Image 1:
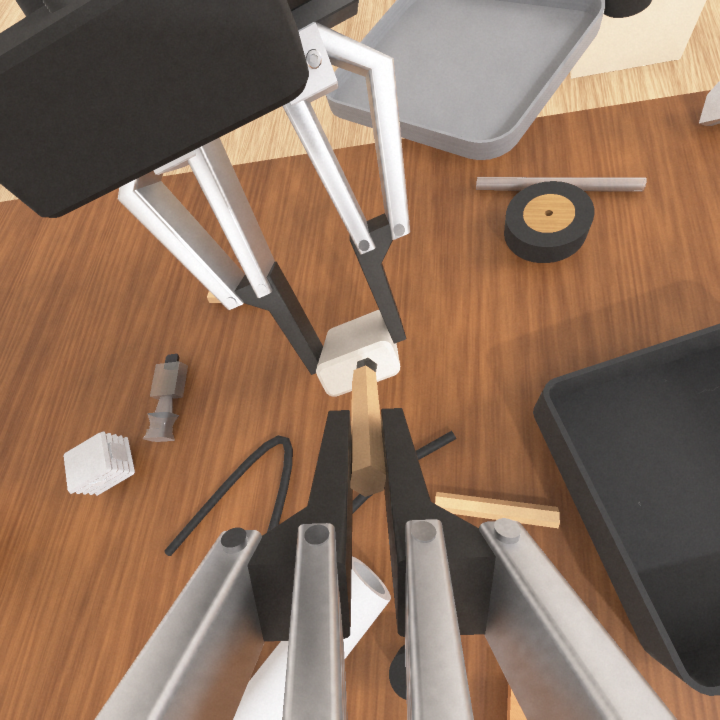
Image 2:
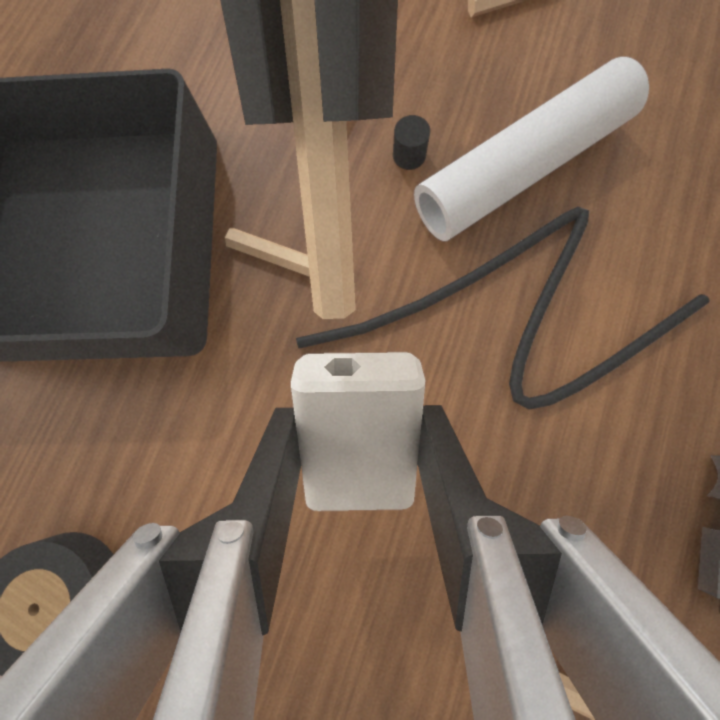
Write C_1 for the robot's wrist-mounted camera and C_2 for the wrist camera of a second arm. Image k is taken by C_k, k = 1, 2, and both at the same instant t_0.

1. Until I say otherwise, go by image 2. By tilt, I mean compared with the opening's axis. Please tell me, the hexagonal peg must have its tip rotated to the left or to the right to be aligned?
To the left.

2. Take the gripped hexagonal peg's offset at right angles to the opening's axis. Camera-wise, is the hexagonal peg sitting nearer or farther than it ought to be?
nearer

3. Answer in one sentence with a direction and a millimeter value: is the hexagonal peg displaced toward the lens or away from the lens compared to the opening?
It is displaced 4.9 mm toward the lens.

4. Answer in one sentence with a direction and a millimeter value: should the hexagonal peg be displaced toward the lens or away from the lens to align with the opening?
It should be displaced 4.9 mm away from the lens.

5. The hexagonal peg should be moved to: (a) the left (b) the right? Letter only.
b

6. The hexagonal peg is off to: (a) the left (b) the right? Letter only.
a
